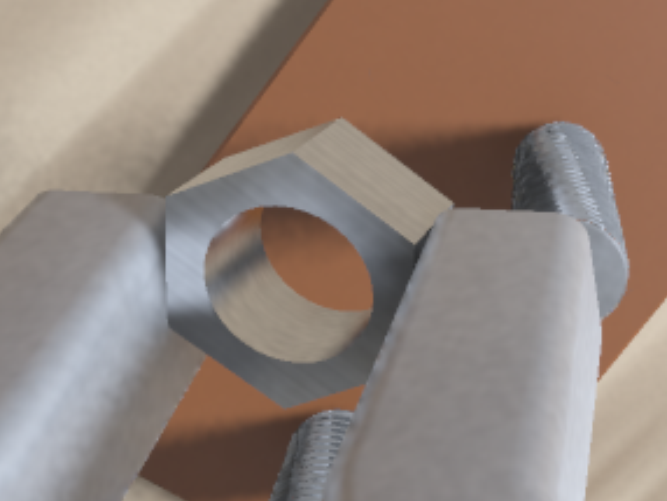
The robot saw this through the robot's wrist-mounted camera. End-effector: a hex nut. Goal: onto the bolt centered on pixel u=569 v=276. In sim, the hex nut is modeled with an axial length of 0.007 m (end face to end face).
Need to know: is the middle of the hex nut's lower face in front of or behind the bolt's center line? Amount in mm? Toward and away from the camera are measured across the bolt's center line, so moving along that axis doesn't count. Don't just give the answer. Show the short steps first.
Leading end at (338,240), bolt at (569,276)
Gap along the axis ≈ 8.0 mm
Pushed straight on, it lands at (355,200)
Its miss has a component of 43.4 px toward the viewer
Scale that way ≈ 14.9 px/mm
Offset = 43.4 / 14.9 = 2.9 mm
=> in front, 2.9 mm

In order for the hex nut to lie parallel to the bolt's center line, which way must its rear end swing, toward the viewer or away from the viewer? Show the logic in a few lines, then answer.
Leading end at (338,240)
10 mm back along its center line: (261,310)
If it were straight, that would be at (311,301)
The difference has a component of 18.6 px away from the viewer
At about 18.64 px/mm, that's 18.6 / 18.64 = 1.0 mm
Its rear end leans asin(1.0 / 10) = 6° that way, so its leading end points toward the viewer
=> toward

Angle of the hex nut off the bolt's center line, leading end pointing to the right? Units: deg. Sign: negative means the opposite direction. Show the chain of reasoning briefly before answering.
Leading end at (338,240)
10 mm back along its center line: (261,310)
If it were straight, that would be at (311,301)
The difference has a component of 49.6 px to the left
At about 21.4 px/mm, that's 49.6 / 21.4 = 2.3 mm
Its rear end leans asin(2.3 / 10) = 13° that way, so its leading end points to the right
=> +13

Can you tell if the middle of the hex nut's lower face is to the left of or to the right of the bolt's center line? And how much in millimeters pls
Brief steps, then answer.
Leading end at (338,240), bolt at (569,276)
Gap along the axis ≈ 8.0 mm
Pushed straight on, it lands at (355,200)
Its miss has a component of 222.9 px to the left
Scale that way ≈ 16.24 px/mm
Offset = 222.9 / 16.24 = 13.7 mm
=> left, 13.7 mm

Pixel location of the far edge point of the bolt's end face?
(559,330)

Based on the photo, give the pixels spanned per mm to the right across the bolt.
15.5

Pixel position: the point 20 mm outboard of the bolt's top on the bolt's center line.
(579,403)
